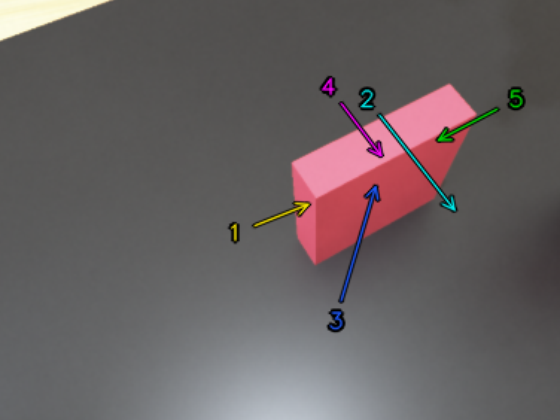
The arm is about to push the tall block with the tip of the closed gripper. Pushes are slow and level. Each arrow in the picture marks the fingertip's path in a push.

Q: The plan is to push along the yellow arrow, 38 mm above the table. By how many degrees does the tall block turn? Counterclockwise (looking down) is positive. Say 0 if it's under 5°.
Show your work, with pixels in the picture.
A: The push goes from (254, 225) to (308, 204).
In the picture, it goes mostly right.
The center of mass is at (375, 183). Projected to the push's height, it's at (377, 176).
The push's line passes through the center of mass.
Pushing right, through the center of mass, slides it with almost no turn.
Answer: 0
